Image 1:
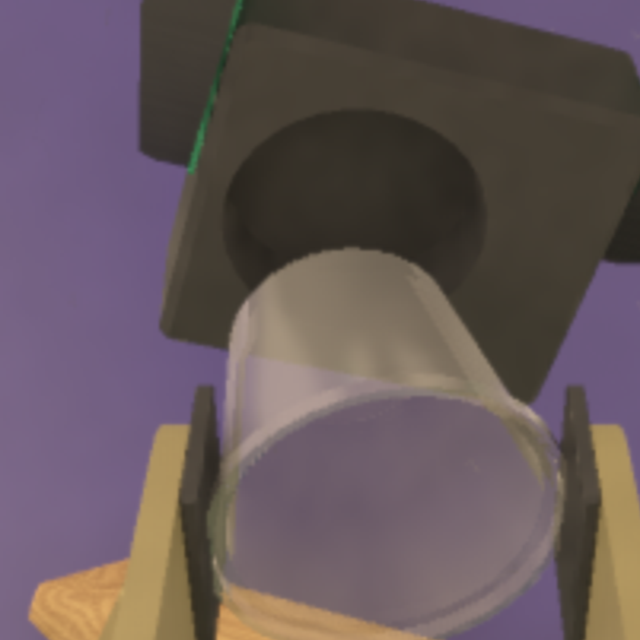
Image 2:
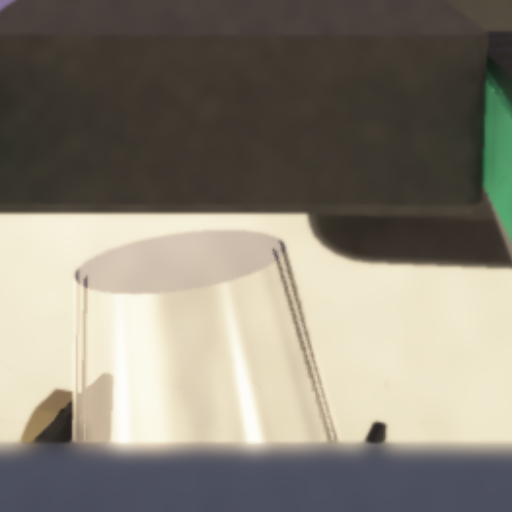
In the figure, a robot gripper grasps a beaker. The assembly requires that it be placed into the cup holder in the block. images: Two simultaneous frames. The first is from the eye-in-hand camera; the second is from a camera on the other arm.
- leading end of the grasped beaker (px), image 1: (341, 340)
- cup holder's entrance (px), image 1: (355, 225)
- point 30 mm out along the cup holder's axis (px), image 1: (365, 385)
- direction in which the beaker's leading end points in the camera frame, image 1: [-0.18, -0.62, 0.76]
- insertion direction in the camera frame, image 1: [-0.05, -0.63, 0.78]
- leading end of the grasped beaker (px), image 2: (180, 259)
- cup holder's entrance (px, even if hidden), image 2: (178, 164)
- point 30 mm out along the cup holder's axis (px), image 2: (179, 411)
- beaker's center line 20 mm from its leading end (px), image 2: (201, 415)
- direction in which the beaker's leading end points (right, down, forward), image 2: [-0.13, -0.99, -0.11]
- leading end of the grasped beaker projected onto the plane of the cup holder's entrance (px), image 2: (179, 150)
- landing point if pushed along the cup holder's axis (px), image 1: (338, 272)
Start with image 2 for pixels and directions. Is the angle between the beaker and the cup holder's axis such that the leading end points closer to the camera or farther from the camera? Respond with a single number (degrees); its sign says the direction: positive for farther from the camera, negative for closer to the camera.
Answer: 2
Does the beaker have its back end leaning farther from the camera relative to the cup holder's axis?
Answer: no
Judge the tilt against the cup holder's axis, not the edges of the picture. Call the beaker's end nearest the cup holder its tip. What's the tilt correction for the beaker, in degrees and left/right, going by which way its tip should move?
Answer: 7° right
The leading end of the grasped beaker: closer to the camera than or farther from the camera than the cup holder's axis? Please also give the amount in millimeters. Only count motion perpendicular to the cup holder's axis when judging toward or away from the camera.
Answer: farther, 7.2 mm
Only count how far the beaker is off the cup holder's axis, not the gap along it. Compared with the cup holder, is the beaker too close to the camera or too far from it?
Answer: Too far
